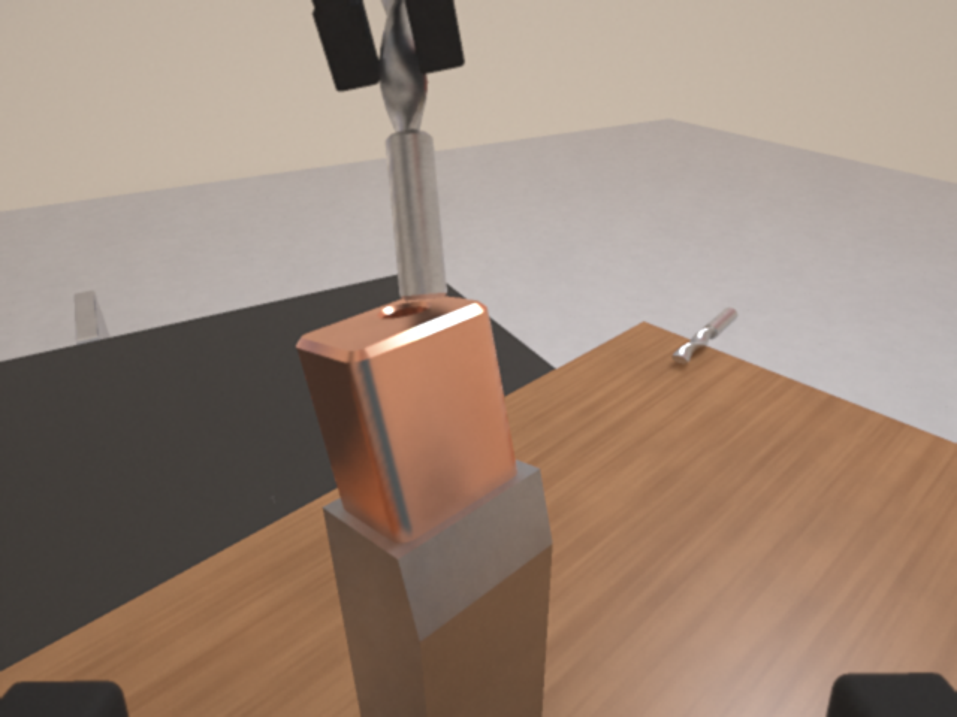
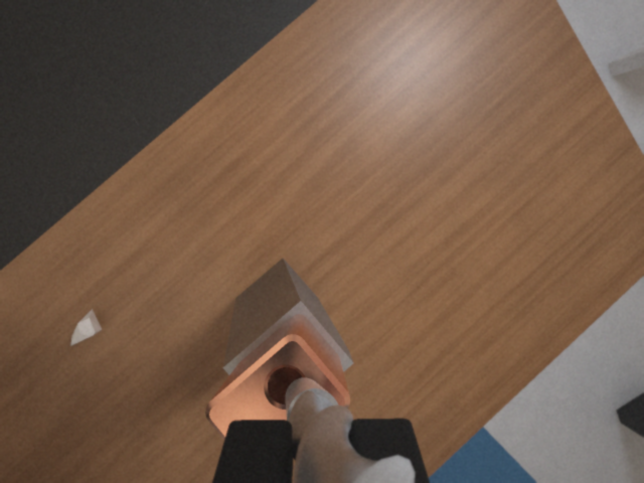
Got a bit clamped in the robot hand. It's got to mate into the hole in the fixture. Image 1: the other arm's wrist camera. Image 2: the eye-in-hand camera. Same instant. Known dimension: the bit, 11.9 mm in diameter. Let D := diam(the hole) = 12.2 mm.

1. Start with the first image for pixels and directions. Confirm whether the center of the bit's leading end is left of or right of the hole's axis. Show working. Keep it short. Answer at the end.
Leading end at [424, 299], hole at [403, 309]
Gap along the axis ≈ 2.4 mm
Pushed straight in, it lands at [425, 308]
Its miss has a component of 21.9 px right
Scale that way ≈ 3.95 px/mm
Offset = 21.9 / 3.95 = 5.5 mm
Final answer: right
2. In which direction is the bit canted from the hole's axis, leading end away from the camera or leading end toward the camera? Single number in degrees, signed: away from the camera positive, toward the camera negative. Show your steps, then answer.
If it were straight, the bit would be seen about 77° from end-on
It's seen about 90° from end-on
Its rear end leans 90 - 77 = 13° away from the camera, so its leading end points toward the camera
Final answer: -13
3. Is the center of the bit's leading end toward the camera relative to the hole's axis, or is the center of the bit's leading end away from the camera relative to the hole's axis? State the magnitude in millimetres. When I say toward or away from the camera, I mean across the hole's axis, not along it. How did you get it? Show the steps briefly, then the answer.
The first image: leading end at [424, 299], hole at [403, 309]
The second image: leading end at [303, 397], hole at [285, 387]
Let g be the gap along the axis, d the offset away from the first image's camera, and s the offset to the right in the first image
s ≈ 5.5 mm
In the first image it looks 1.5 mm out along the axis: 0.97 g + 0.24 d = 1.5
In the second image it looks 1.7 mm out along the axis: 0.33 g - 0.88 d - 0.35 s = 1.7
Solving: g = 2.3 mm, d = -3.2 mm
Final answer: 3.2 mm toward
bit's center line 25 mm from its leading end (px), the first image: [414, 197]
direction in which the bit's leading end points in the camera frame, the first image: [0.09, 0.99, 0.10]
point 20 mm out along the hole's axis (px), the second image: [279, 412]
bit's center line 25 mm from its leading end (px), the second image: [309, 408]
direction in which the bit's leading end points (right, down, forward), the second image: [-0.10, 0.29, 0.95]
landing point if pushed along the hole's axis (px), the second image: [303, 394]
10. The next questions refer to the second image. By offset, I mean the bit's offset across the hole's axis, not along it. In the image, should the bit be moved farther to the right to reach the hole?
No
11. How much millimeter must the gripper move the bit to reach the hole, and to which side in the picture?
6.3 mm to the left
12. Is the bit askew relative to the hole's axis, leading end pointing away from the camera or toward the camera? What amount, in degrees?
15° away
